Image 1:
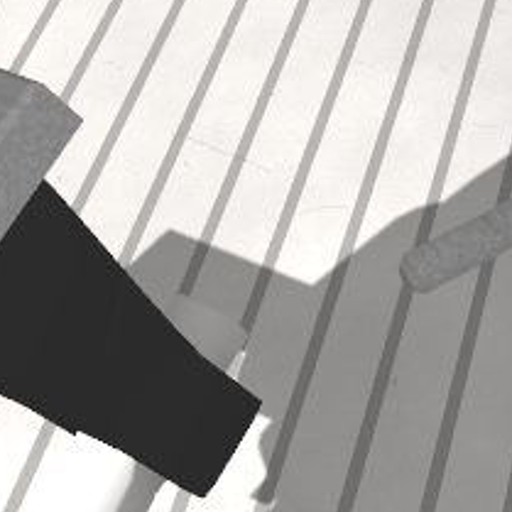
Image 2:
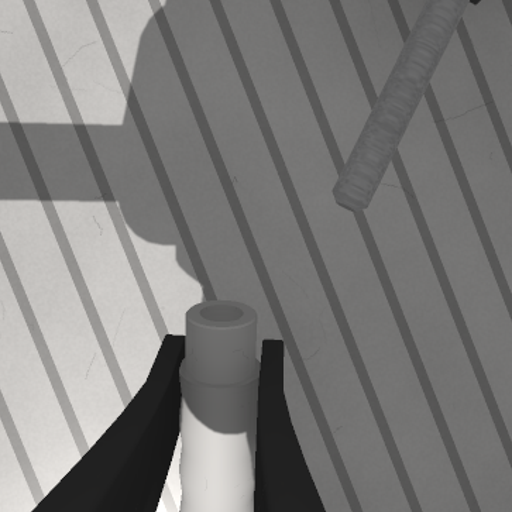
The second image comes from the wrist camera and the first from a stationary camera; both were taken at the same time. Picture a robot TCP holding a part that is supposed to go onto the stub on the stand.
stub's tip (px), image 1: (405, 278)
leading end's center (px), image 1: (212, 314)
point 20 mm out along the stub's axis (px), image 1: (276, 346)
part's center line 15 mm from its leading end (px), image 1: (152, 408)
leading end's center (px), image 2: (221, 312)
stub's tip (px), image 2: (345, 207)
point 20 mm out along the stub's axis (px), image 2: (292, 316)
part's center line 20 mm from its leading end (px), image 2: (219, 420)
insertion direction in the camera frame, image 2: [0.44, -0.90, 0.04]
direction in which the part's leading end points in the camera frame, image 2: [0.05, -0.94, -0.33]
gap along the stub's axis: 24 mm
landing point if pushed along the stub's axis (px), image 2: (288, 177)
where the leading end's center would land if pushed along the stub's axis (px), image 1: (368, 235)

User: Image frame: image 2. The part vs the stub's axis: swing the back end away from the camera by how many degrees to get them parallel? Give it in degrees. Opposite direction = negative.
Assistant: -23

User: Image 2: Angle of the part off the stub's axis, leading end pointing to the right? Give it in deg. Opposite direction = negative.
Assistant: -22

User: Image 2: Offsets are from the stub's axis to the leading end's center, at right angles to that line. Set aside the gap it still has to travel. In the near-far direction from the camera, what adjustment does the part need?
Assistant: Move it farther from the camera.
